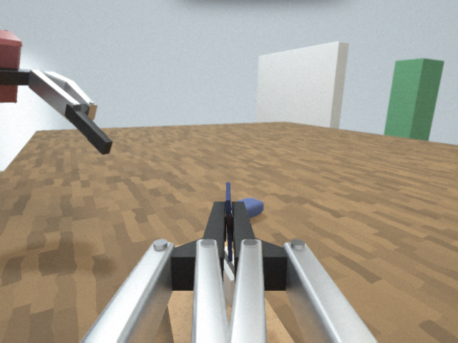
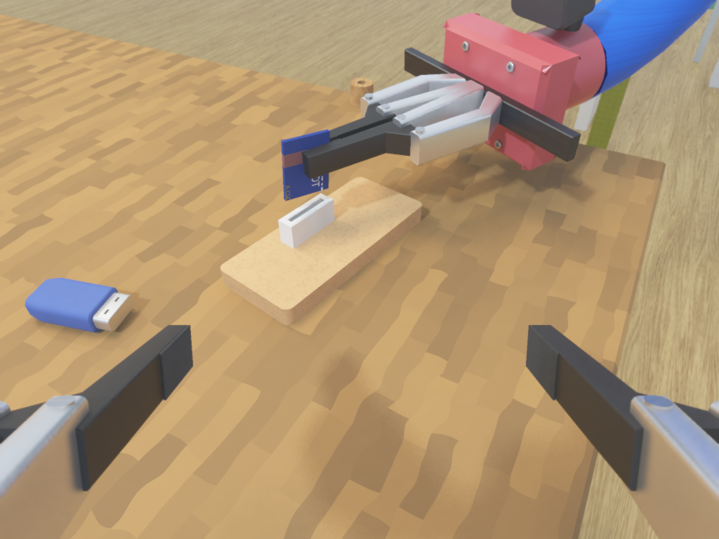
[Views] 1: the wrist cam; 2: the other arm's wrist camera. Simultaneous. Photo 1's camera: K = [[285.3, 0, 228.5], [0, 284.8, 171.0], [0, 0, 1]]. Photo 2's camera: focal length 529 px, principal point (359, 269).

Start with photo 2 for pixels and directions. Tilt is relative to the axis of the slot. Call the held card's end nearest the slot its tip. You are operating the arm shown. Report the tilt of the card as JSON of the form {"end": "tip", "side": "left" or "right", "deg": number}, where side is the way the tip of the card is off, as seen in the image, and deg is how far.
{"end": "tip", "side": "left", "deg": 4}
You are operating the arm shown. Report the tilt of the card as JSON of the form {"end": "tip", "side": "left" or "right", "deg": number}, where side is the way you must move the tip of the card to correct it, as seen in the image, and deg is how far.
{"end": "tip", "side": "right", "deg": 4}
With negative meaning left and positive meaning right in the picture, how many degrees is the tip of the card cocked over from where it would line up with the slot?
-4°
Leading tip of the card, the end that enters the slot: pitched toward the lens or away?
Away
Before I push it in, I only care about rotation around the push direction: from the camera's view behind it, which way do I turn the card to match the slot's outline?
Counterclockwise
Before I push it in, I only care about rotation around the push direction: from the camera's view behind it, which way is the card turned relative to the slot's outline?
Clockwise
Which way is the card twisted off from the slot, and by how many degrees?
Clockwise, 18°
